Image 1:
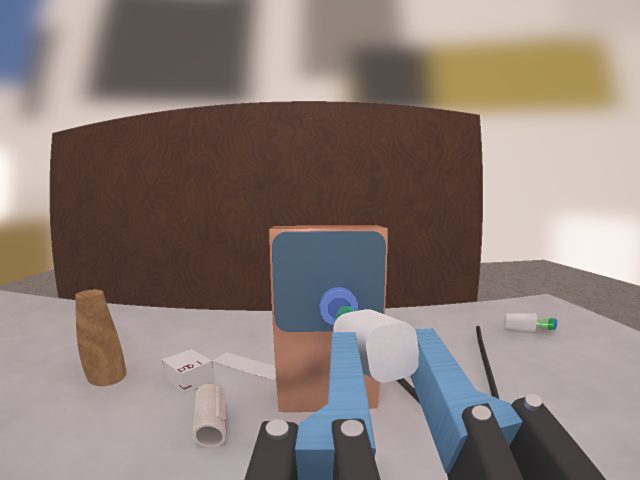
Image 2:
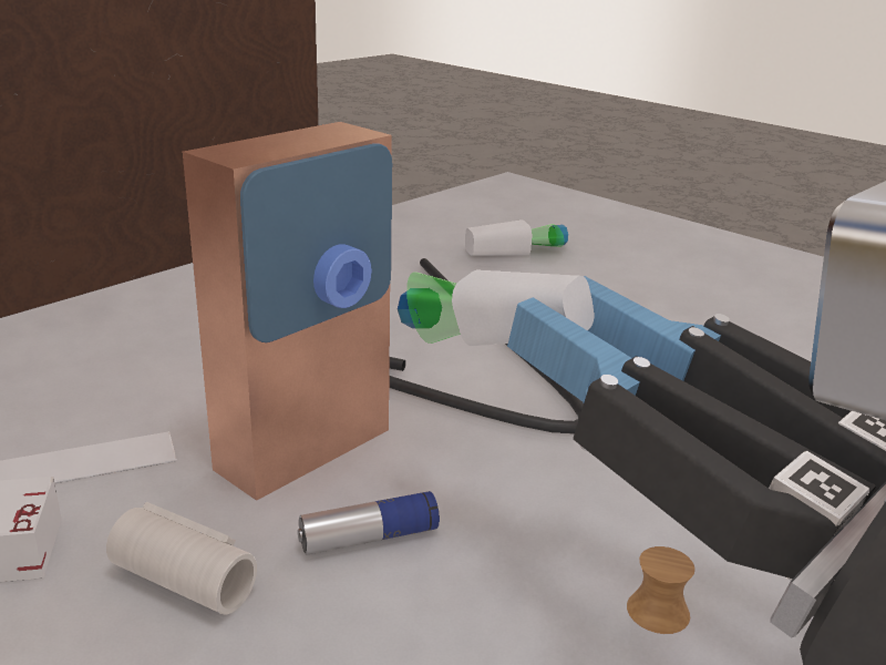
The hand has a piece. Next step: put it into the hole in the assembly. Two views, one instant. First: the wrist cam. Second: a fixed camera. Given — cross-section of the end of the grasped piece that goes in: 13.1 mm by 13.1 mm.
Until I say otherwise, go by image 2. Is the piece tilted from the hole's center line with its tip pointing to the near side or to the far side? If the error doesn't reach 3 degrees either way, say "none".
far side
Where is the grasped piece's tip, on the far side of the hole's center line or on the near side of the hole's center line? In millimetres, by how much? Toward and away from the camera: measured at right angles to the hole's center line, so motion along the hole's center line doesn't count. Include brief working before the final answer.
Image 2: tip at (409, 308), hole at (349, 279)
Image 1: tip at (345, 331), hole at (339, 308)
Let g be the gap along the axis, d the offset away from image 2's camera, and s the offset downward in image 2
s ≈ 1.4 mm
In image 2 it looks 23.5 mm out along the axis: 0.73 g + 0.68 d = 23.5
In image 1 it looks -0.5 mm across the axis (right is positive): 0.64 d - 0.76 s = -0.5
Solving: g = 31.4 mm, d = 0.9 mm
Final answer: far side, 0.9 mm
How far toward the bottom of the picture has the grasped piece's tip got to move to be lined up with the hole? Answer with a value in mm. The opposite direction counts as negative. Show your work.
Tip at (409, 308), hole at (349, 279)
Gap along the axis ≈ 31.3 mm
Pushed straight in, it lands at (349, 283)
Its miss has a component of 3.8 px toward the bottom of the picture
Scale that way ≈ 2.67 px/mm
Offset = 3.8 / 2.67 = 1.4 mm
Final answer: -1.4
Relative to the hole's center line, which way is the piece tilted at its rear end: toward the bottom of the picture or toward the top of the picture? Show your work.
Tip at (409, 308)
50 mm back along its center line: (527, 307)
If it were straight, that would be at (521, 355)
The difference has a component of 46.0 px toward the top of the picture
At about 3.13 px/mm, that's 46.0 / 3.13 = 14.7 mm
Its rear end leans asin(14.7 / 50) = 17° that way, so its tip points toward the bottom of the picture
Final answer: up
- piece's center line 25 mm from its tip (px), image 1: (357, 336)
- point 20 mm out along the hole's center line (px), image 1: (343, 320)
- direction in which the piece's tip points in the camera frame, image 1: [-0.13, 0.19, 0.97]
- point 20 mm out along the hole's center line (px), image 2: (387, 294)
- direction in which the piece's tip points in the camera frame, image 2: [-0.77, -0.01, 0.63]
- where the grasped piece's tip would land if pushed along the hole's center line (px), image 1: (339, 311)
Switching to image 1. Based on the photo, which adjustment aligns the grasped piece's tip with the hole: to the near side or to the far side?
near side
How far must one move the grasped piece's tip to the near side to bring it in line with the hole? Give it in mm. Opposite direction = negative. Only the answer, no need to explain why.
+1.6
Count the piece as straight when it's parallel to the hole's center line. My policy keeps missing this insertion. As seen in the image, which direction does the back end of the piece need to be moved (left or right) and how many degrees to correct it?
Left, 10 degrees
